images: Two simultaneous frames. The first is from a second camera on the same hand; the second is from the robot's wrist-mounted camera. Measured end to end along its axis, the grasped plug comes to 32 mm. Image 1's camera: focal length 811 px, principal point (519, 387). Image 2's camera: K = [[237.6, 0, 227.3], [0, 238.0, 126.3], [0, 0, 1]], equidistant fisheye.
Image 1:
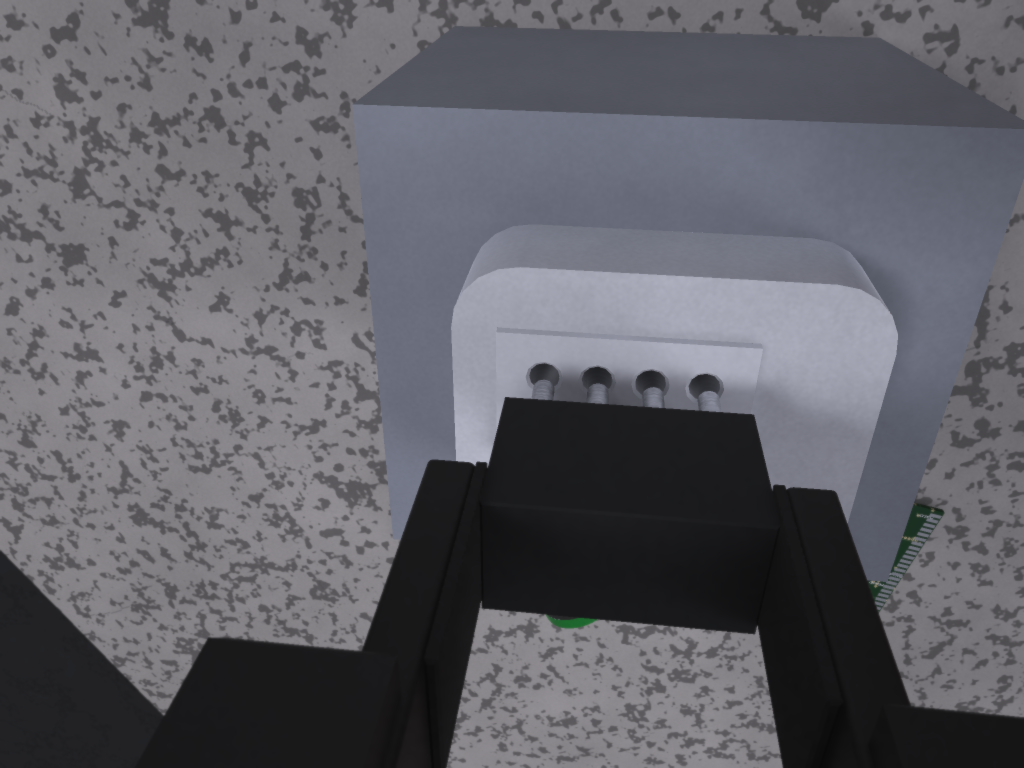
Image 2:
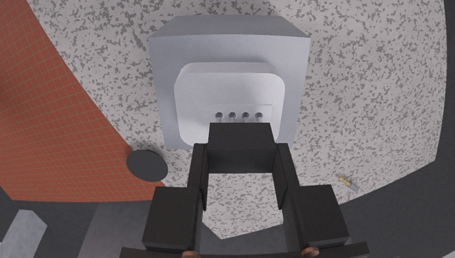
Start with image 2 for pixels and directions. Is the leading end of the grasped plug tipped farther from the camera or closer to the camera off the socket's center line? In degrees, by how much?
0°

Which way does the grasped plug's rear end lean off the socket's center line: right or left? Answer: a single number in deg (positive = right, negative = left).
0

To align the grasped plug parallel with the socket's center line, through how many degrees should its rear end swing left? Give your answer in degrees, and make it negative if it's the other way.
0

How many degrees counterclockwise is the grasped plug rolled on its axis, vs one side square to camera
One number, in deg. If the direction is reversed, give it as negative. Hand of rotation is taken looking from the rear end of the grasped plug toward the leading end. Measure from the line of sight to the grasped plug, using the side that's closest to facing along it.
-5

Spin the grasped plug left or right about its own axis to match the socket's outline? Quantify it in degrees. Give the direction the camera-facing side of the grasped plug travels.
0°
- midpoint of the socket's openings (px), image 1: (621, 405)
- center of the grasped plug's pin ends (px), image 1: (623, 417)
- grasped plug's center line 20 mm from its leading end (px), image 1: (622, 503)
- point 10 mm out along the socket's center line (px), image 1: (621, 443)
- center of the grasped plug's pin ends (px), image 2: (238, 124)
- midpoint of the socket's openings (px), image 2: (239, 121)
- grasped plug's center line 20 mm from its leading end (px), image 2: (240, 146)
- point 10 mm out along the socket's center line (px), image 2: (239, 131)
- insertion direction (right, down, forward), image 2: [0.00, -0.57, 0.82]
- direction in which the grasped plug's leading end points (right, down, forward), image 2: [0.00, -0.57, 0.82]
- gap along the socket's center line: 0.34 cm
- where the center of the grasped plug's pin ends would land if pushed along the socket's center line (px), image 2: (238, 121)
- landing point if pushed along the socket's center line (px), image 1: (623, 405)
